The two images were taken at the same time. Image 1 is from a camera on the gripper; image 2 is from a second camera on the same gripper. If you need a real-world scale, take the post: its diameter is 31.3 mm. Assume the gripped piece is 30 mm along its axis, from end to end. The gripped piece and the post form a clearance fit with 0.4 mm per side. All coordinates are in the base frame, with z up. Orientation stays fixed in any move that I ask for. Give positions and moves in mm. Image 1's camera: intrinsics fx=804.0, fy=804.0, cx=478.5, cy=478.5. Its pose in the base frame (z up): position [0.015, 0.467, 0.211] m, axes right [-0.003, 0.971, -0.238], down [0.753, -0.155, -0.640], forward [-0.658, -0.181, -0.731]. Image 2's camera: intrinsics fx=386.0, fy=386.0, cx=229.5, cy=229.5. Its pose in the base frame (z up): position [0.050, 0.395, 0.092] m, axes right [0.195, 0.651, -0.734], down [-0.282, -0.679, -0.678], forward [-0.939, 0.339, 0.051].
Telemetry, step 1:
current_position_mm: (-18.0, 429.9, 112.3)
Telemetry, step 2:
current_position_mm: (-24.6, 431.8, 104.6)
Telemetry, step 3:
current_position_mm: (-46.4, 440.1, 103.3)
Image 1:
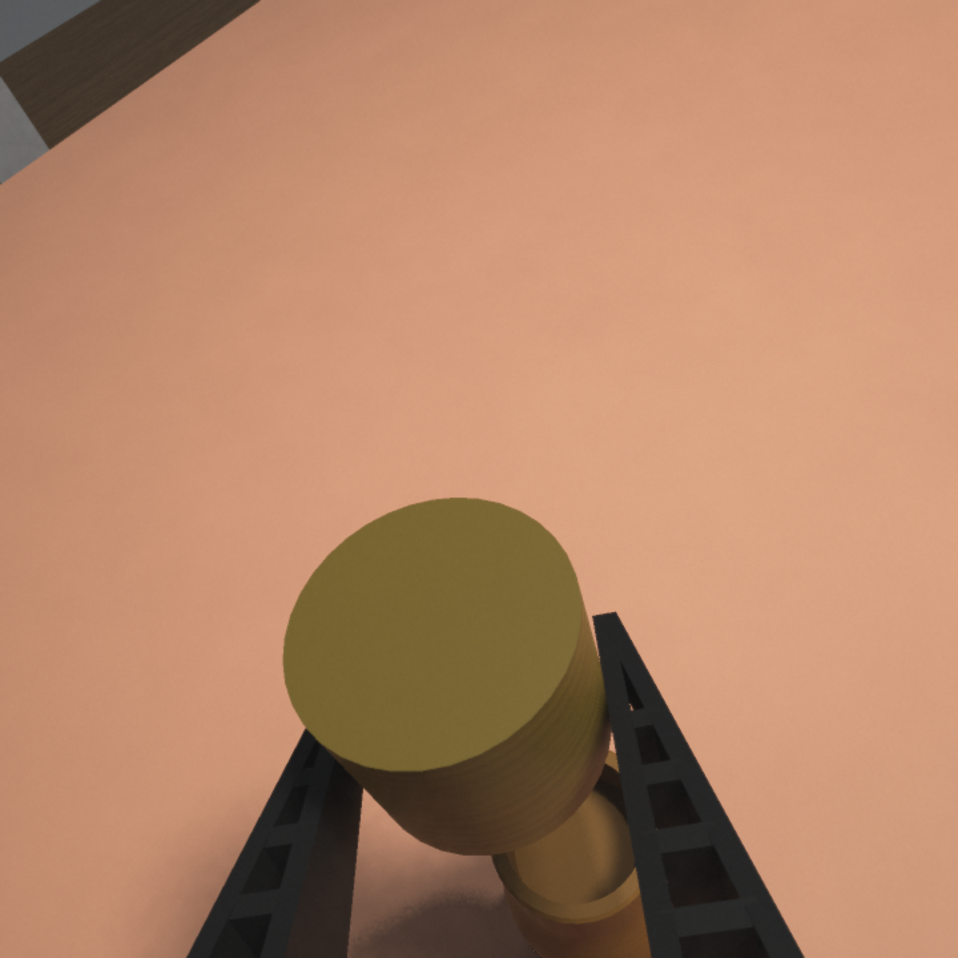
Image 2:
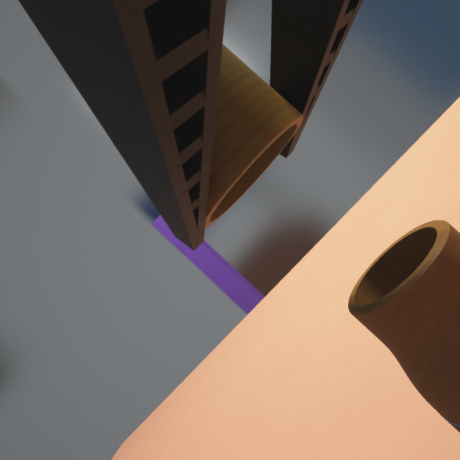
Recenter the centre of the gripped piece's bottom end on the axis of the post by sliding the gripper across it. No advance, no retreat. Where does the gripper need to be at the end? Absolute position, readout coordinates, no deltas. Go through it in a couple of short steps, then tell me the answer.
Now at (-46.4, 440.1, 103.3)
Move by (2.3, 6.3, 0.0)
x: -46.4 + 2.3 = -44.1
y: 440.1 + 6.3 = 446.4
z: 103.3 + 0.0 = 103.3
Answer: (-44.1, 446.4, 103.3)
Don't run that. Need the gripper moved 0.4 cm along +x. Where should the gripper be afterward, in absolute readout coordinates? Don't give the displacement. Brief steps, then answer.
Now at (-46.4, 440.1, 103.3)
Move by (4.0, 0.0, 0.0)
x: -46.4 + 4.0 = -42.4
y: 440.1 + 0.0 = 440.1
z: 103.3 + 0.0 = 103.3
Answer: (-42.4, 440.1, 103.3)
